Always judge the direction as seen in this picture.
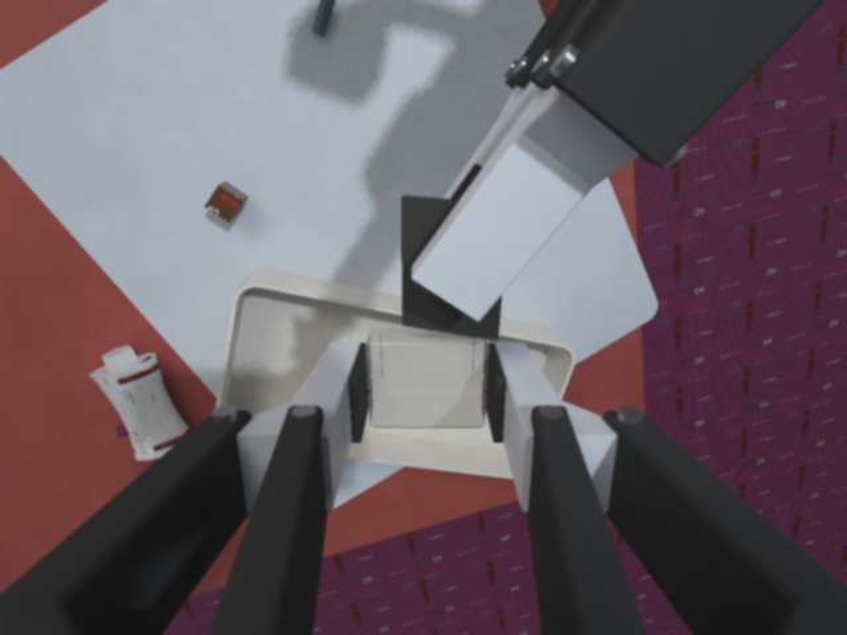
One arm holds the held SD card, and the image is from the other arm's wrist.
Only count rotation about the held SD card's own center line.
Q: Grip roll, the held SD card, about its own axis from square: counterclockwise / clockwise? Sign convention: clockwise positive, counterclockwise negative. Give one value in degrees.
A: 18
